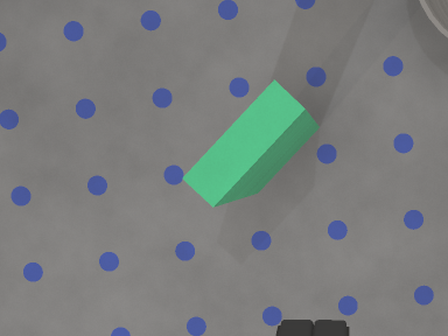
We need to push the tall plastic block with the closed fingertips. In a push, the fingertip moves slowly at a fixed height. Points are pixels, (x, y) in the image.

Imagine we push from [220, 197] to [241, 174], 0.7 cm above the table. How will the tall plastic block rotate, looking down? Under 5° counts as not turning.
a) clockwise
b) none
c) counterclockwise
b
